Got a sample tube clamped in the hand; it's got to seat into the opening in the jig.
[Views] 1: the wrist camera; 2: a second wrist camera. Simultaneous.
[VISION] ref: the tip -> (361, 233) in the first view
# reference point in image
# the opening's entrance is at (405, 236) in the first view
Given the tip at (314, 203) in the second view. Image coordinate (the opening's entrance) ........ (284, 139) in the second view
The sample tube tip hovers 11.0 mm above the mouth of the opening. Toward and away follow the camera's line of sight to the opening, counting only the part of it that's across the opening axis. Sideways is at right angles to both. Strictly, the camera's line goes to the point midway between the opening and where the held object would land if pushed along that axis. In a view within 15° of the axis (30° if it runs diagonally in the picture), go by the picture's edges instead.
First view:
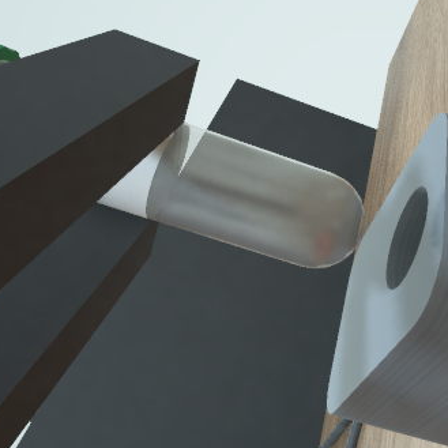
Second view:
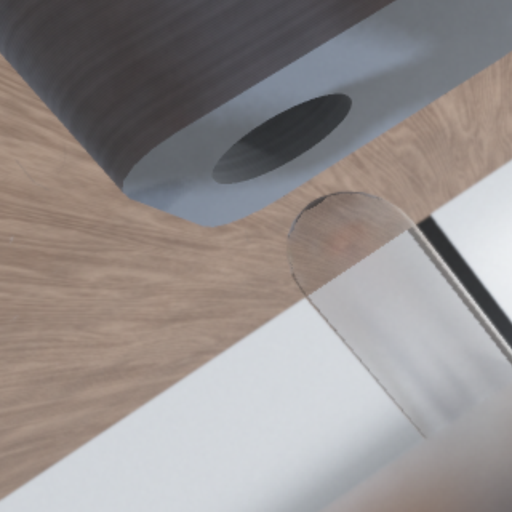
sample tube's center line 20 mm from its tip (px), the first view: (272, 204)
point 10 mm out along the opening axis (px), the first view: (365, 223)
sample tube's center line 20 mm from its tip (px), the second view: (400, 309)
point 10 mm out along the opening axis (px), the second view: (328, 194)
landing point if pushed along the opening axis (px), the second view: (264, 140)
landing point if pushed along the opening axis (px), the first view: (407, 249)

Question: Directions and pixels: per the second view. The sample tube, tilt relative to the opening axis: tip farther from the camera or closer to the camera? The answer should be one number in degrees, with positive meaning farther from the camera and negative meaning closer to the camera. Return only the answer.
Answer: 0

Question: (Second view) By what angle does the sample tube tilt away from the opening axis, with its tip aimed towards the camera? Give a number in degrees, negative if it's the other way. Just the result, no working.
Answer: 0

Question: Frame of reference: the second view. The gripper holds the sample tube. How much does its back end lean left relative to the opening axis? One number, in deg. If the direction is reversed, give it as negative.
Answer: 0

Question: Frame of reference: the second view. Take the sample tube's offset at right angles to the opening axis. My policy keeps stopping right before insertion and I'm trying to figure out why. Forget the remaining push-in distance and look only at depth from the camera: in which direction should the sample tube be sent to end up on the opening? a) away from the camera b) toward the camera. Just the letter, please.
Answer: a

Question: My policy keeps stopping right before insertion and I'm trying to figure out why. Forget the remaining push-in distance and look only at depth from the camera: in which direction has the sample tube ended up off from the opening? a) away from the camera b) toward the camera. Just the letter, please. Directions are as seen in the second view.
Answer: b
